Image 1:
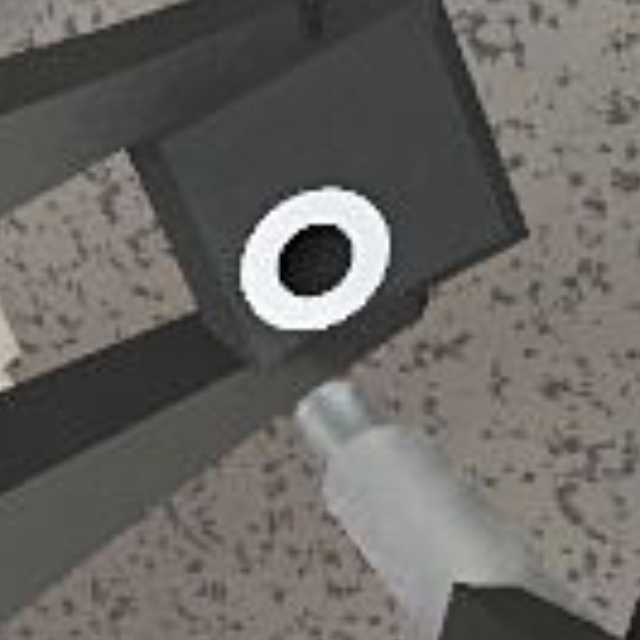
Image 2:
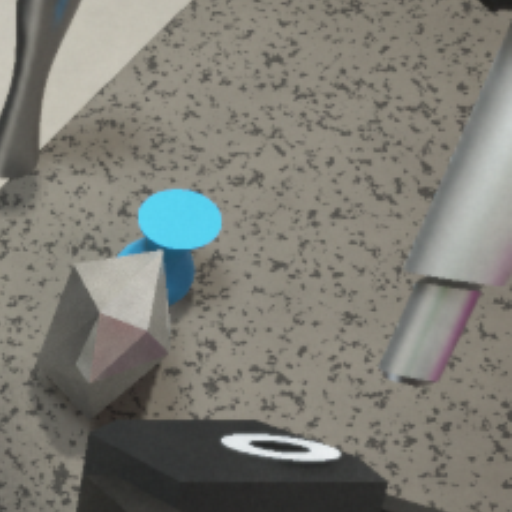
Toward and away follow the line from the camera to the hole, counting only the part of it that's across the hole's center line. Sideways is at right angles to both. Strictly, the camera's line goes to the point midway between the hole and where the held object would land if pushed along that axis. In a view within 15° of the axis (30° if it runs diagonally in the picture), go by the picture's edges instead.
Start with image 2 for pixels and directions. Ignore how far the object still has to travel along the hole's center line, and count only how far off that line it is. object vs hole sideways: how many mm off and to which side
9.7 mm, right
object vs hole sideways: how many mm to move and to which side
9.7 mm, left
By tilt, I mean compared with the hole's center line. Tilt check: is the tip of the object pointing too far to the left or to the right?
left
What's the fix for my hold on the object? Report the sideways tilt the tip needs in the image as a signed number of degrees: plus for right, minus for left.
8°
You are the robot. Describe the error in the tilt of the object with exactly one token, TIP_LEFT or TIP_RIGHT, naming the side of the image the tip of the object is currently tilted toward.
TIP_LEFT
